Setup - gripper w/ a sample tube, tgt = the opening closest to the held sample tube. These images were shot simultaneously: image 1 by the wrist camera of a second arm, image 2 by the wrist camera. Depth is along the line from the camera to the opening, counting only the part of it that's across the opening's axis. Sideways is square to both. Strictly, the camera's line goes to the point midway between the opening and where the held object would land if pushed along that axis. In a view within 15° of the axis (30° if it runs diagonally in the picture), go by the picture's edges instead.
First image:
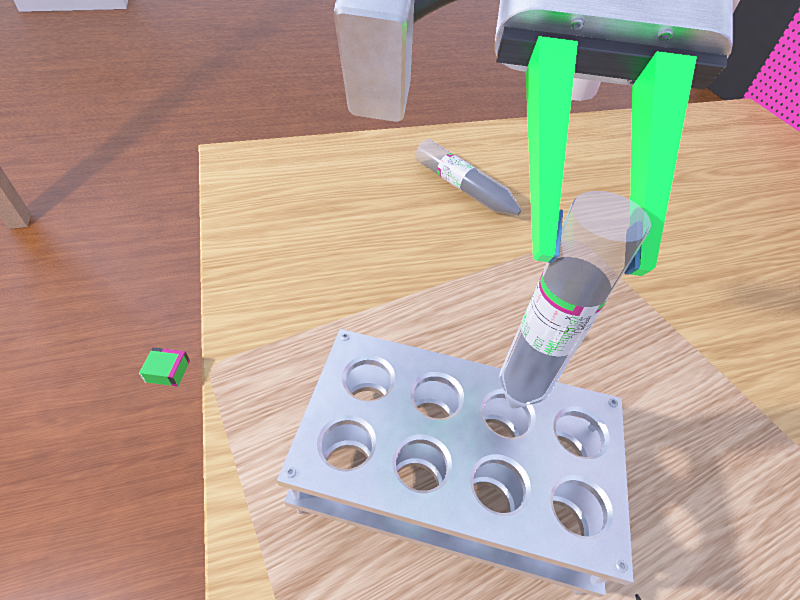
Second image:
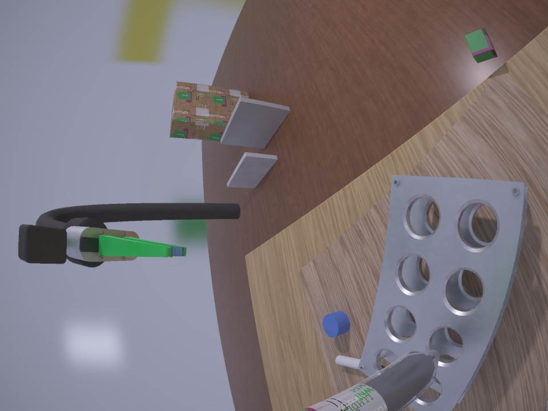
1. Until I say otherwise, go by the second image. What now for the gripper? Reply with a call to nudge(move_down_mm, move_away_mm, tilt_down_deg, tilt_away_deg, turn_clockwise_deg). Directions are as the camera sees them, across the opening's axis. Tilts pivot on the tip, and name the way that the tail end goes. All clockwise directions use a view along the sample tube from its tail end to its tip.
nudge(0.3, -0.3, 0, 0, 0)
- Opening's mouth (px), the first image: [508, 413]
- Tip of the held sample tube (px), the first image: [513, 403]
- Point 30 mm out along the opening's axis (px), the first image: [521, 387]
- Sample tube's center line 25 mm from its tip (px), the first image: [525, 380]
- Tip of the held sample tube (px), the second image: [435, 354]
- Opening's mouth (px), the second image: [444, 346]
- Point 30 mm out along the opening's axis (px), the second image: [423, 365]
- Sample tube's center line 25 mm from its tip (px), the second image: [416, 371]
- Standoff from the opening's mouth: 13 mm
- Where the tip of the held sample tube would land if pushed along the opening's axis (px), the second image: [443, 346]
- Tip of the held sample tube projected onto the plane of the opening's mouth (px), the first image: [508, 413]
